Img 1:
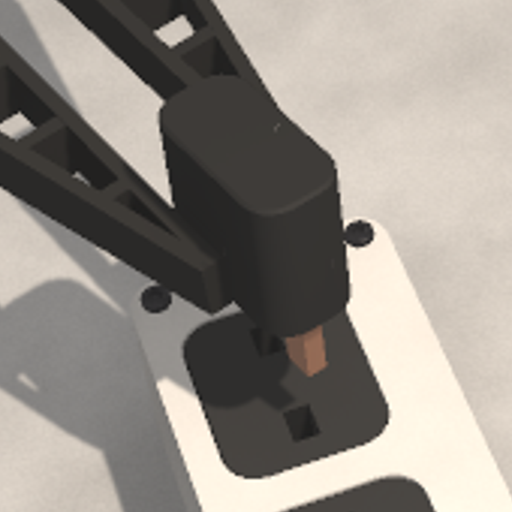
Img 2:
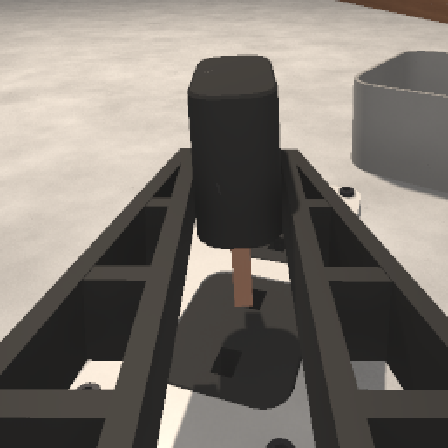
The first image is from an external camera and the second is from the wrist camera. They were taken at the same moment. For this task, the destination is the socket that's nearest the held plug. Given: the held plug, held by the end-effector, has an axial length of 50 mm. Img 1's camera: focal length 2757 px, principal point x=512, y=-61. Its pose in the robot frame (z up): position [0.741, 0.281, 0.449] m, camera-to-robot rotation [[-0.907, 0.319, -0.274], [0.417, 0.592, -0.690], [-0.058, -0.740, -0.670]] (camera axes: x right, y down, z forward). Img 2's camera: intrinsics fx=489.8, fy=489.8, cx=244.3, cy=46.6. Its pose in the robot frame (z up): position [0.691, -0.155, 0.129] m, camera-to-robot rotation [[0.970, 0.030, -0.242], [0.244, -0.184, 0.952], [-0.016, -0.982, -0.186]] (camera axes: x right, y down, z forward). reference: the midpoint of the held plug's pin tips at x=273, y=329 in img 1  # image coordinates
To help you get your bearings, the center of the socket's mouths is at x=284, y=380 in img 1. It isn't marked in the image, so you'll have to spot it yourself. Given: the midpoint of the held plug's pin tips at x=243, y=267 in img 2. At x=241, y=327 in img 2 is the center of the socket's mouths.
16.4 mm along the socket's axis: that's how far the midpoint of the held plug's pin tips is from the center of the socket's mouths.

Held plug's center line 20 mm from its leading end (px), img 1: x=262, y=256
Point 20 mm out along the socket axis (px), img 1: x=272, y=312
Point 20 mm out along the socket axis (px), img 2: x=240, y=256
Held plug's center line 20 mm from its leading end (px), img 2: x=239, y=192
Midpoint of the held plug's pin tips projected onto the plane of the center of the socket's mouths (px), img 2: x=244, y=325
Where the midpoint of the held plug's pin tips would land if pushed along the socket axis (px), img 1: x=283, y=385
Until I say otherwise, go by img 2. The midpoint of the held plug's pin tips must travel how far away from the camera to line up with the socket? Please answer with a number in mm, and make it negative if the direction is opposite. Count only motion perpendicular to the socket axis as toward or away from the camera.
-1
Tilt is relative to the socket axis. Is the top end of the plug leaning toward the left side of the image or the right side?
Left side
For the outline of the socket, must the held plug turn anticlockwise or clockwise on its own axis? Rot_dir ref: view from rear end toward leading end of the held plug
Clockwise
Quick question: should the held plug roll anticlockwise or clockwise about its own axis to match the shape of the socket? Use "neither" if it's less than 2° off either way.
Clockwise
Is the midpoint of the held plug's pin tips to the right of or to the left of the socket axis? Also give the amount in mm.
1 mm right
